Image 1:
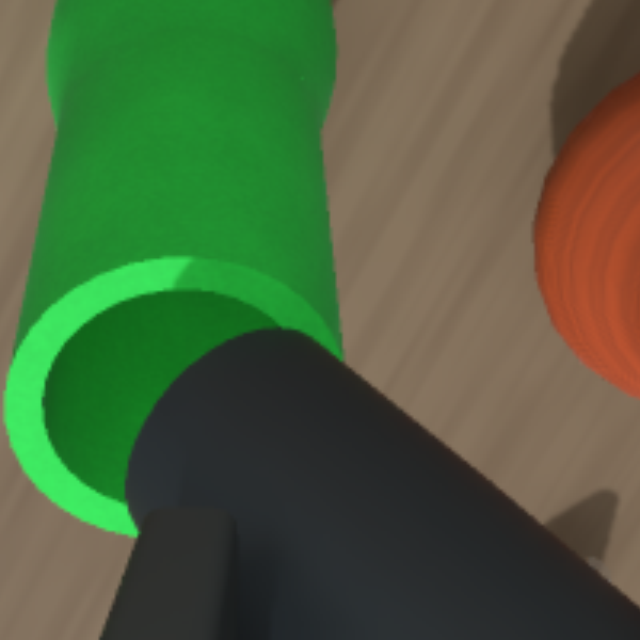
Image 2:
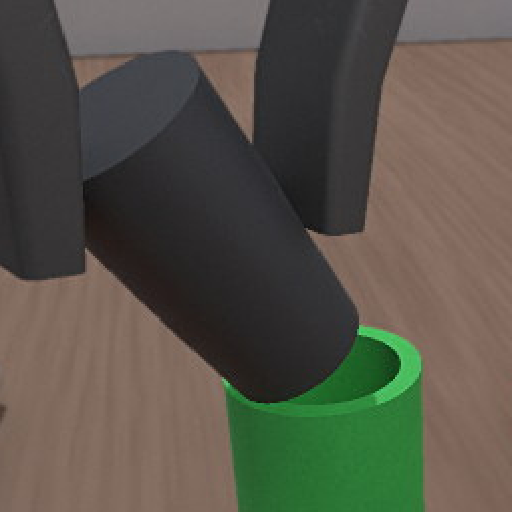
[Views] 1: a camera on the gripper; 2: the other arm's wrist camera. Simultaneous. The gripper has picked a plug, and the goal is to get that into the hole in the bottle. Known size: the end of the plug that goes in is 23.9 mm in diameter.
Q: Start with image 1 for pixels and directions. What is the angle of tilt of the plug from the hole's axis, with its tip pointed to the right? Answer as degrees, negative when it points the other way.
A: -31

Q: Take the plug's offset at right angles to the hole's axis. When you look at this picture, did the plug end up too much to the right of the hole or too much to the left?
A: right

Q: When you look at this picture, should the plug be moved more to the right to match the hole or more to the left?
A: left
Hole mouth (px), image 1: (178, 402)
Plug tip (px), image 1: (235, 438)
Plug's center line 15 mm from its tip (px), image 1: (331, 543)
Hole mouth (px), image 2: (324, 366)
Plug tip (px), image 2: (295, 344)
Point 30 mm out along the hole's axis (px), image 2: (311, 183)
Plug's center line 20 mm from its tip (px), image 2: (221, 256)
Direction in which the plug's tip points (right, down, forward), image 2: [0.36, 0.65, 0.67]
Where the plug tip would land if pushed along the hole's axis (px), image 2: (297, 377)
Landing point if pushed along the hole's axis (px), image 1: (235, 396)

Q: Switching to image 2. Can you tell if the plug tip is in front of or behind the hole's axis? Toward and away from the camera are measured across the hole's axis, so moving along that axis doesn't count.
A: In front
